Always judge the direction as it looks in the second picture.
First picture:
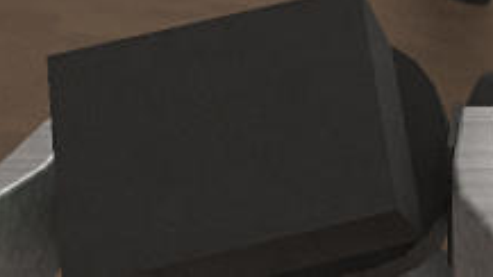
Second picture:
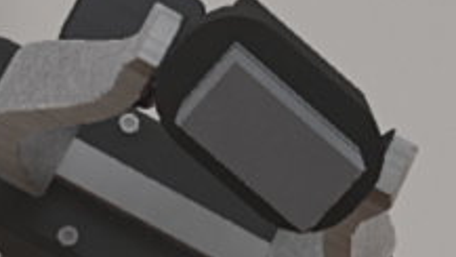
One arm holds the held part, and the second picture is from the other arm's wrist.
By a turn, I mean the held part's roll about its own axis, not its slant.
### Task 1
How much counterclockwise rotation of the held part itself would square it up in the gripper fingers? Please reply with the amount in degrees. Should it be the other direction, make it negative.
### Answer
12
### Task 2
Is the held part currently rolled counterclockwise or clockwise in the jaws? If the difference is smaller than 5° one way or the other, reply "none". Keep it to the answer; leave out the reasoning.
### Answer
Clockwise
